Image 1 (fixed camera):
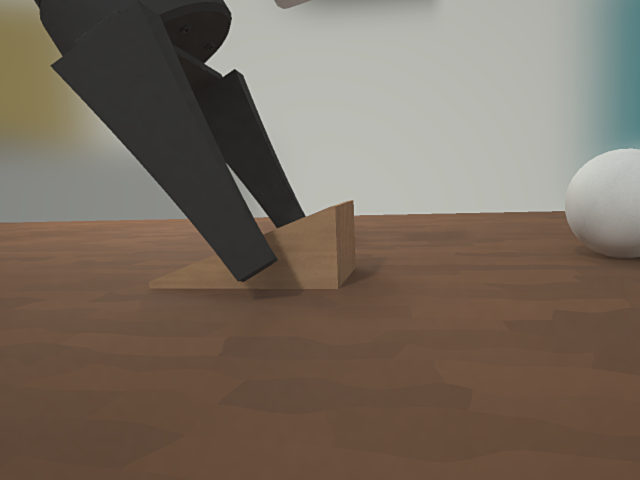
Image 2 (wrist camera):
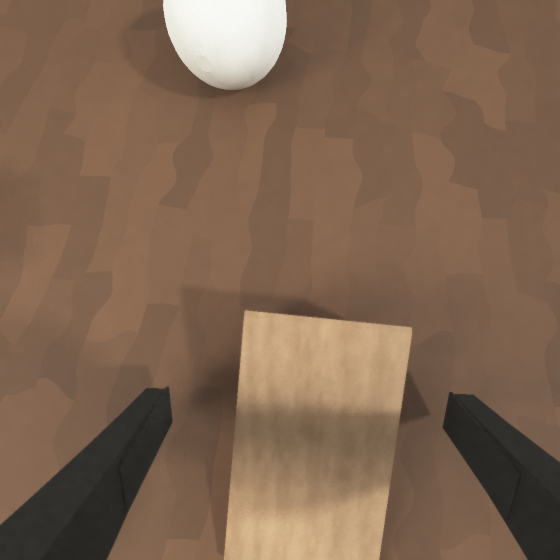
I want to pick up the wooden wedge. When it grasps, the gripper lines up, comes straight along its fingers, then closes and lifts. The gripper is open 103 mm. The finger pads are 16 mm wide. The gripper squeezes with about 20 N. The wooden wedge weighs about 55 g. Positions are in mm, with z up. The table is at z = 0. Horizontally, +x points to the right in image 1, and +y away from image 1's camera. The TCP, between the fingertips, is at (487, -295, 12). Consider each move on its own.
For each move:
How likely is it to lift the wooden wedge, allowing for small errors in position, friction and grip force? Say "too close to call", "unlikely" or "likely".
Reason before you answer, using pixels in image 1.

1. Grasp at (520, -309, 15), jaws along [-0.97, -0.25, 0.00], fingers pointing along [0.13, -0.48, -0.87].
Open fingertips: (241, 255) and (456, 239)
Their height above the table: 15 mm
Way in: a finger hits the wooden wedge at (237, 246).
Answer: unlikely

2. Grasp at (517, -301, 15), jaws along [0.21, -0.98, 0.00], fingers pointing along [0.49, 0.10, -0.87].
Open fingertips: (323, 235) and (381, 261)
Their height above the table: 15 mm
Way in: clear.
The fingers overlap it by 25 mm from their tips.
Width at the pads: 61 mm
Once gripped, the pads press on it about 10° from head-on.
Weight: about 55 g
Center of mass: (282, 252)
The pads can hold that.
Answer: likely

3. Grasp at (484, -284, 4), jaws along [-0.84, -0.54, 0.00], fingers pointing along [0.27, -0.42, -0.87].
Open fingertips: (181, 277) and (362, 253)
Their height above the table: 4 mm
Way in: a finger hits the wooden wedge at (173, 272).
Answer: unlikely

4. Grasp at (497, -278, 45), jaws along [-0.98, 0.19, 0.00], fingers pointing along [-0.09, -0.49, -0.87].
Open fingertips: (207, 185) and (406, 177)
Their height above the table: 45 mm
Way in: clear.
Between the pads: nothing. They close 8 mm short of it.
Answer: unlikely

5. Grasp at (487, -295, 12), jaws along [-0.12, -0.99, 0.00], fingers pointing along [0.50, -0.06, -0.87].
Open fingertips: (261, 270) and (300, 240)
Their height above the table: 12 mm
Way in: clear.
The fingers overlap it by 14 mm from their tips.
Width at the pads: 55 mm
Once gripped, the pads press on it about 5° from head-on.
Weight: about 55 g
Center of mass: (282, 252)
The pads can hold that.
Answer: likely
